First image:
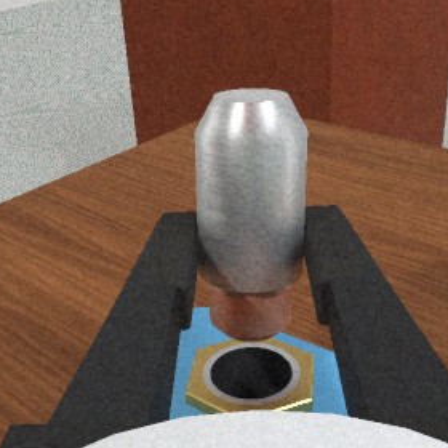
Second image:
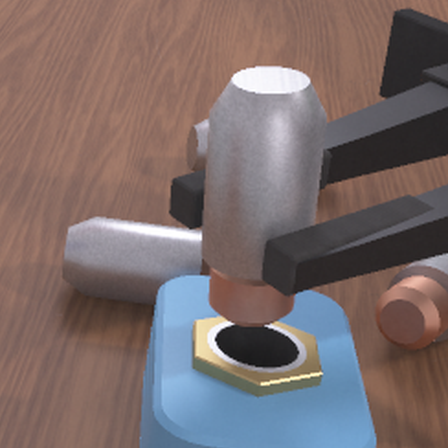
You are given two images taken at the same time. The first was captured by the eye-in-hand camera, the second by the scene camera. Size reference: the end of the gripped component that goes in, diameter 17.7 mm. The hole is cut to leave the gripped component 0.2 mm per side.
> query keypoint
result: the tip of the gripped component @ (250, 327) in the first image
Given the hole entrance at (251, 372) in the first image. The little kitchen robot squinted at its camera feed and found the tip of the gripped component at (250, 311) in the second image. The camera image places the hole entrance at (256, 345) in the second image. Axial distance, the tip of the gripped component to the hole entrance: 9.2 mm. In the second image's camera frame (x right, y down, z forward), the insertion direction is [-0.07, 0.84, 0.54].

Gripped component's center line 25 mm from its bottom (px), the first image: (250, 221)
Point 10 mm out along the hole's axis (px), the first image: (249, 335)
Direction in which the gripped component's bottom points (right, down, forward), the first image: [0.03, 0.92, 0.39]
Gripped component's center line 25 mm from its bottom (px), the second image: (259, 204)
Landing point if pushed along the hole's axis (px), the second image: (242, 348)
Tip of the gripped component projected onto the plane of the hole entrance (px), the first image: (251, 361)
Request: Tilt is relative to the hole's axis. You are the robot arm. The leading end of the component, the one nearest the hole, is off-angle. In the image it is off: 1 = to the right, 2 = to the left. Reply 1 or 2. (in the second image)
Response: 1
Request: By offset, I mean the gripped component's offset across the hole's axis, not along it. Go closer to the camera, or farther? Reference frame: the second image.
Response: Farther.
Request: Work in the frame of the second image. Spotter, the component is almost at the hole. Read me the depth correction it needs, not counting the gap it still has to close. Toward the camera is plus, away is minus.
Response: -2.6 mm
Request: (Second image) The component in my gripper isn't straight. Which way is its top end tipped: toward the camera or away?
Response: Toward the camera.
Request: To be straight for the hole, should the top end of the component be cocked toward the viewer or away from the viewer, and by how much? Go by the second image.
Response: Away from the viewer, 3°
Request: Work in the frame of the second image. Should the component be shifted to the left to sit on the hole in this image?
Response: No
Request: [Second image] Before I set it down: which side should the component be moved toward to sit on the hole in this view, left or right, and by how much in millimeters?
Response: Right, 2.9 millimeters
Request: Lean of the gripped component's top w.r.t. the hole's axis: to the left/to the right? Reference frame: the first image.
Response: Right
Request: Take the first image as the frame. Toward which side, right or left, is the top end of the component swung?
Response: right
